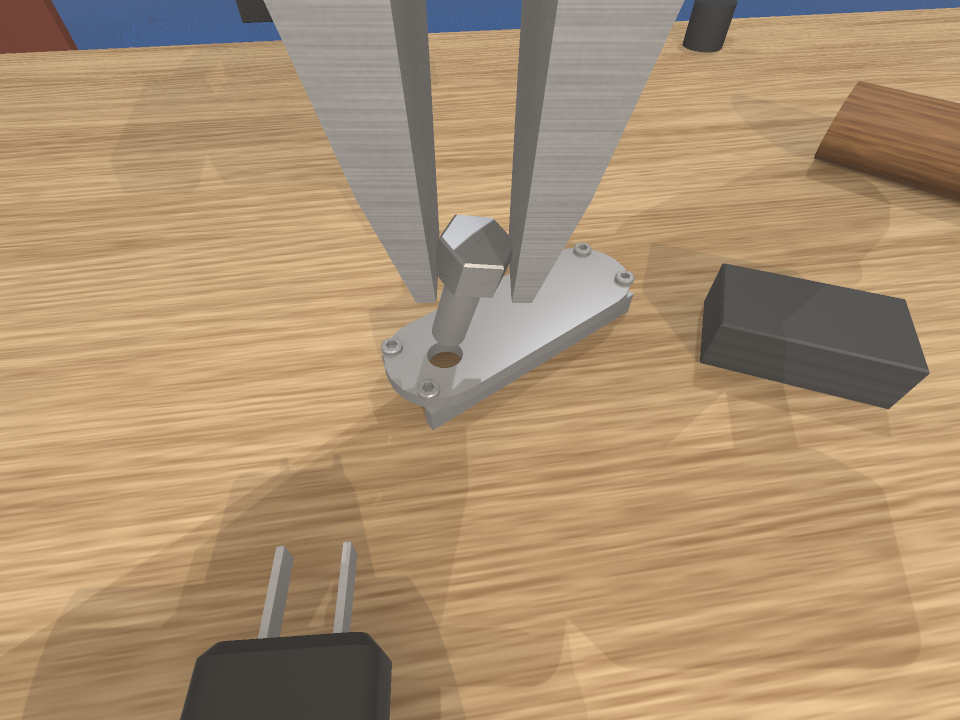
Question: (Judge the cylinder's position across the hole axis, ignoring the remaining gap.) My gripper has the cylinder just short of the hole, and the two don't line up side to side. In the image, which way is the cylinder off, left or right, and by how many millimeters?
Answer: Right, 1.3 mm
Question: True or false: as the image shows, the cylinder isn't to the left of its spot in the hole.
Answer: True
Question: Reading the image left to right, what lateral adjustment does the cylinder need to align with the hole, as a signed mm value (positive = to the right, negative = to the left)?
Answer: -1.3 mm
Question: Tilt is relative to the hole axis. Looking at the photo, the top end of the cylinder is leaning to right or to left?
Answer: right
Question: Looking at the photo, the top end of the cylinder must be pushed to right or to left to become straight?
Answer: left
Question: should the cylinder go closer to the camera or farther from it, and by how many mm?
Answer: closer to the camera, 1.8 mm
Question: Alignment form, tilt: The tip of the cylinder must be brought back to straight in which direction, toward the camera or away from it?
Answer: The tip must be brought back 10° toward the camera.
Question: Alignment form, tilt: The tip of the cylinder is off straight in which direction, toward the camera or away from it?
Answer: The tip is off straight by 10° away from the camera.
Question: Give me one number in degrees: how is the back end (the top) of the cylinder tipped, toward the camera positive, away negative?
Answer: +10°
